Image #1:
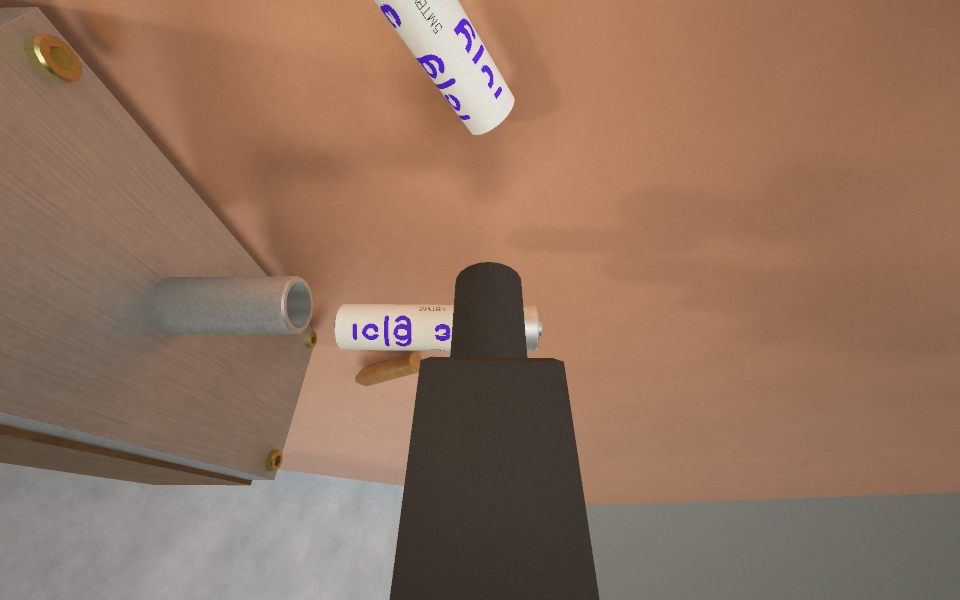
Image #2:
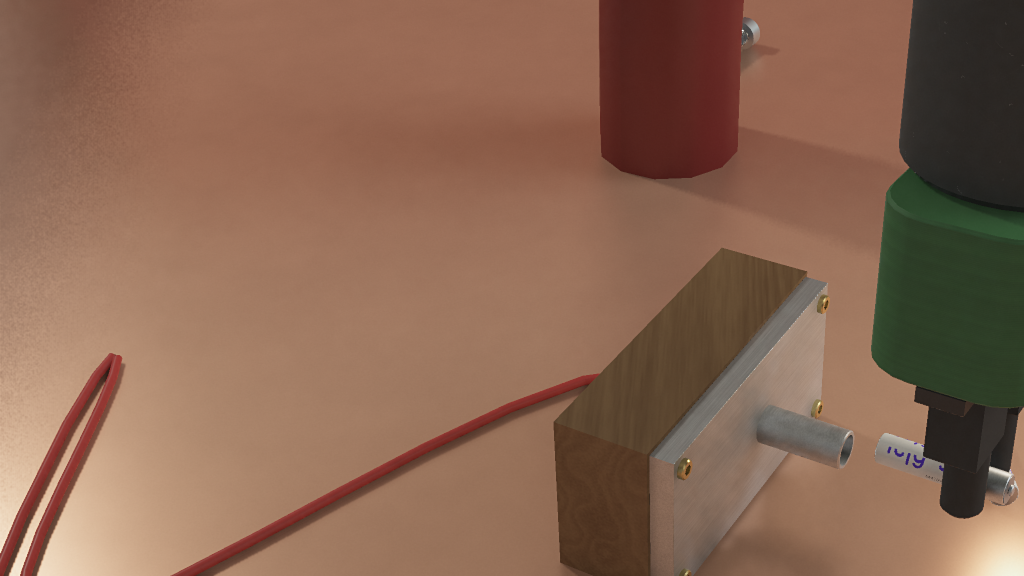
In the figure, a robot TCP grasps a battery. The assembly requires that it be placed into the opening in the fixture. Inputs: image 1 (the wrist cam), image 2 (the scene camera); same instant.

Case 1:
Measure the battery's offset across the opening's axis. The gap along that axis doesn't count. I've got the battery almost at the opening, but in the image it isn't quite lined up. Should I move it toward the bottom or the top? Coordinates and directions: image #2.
bottom
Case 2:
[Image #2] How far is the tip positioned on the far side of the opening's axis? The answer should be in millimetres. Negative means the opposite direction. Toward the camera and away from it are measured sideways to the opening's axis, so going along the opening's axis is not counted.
-4
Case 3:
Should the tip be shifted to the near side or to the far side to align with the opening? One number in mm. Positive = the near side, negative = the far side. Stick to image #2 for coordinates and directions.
-4
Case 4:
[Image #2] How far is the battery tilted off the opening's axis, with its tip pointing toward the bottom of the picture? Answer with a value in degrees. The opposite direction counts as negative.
-0.2
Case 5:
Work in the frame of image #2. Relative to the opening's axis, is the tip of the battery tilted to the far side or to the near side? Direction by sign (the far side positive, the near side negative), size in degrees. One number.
+1.1
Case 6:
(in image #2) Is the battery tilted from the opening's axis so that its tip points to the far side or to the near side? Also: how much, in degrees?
far side, 1.1°
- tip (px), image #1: (343, 326)
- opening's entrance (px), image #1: (299, 305)
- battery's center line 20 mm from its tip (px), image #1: (430, 327)
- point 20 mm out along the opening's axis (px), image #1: (383, 304)
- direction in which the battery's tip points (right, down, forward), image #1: [-1.00, -0.01, 0.01]
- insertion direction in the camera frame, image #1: [-1.00, 0.01, 0.02]
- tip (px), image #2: (880, 447)
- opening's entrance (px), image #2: (846, 450)
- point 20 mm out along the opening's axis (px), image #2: (902, 468)
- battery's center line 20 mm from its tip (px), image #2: (937, 466)
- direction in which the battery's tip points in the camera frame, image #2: [-0.83, -0.26, 0.49]
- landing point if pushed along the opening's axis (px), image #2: (847, 436)
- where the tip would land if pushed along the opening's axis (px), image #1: (292, 326)
